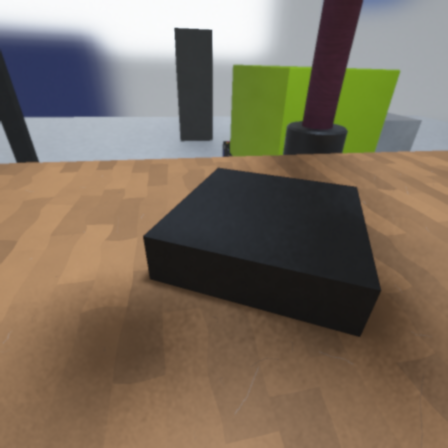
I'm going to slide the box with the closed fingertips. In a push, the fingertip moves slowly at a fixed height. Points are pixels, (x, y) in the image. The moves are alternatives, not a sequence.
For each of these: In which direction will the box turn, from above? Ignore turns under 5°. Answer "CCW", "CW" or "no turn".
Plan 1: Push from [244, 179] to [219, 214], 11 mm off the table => CCW
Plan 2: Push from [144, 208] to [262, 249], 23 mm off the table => CCW
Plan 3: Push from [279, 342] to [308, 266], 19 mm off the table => CCW
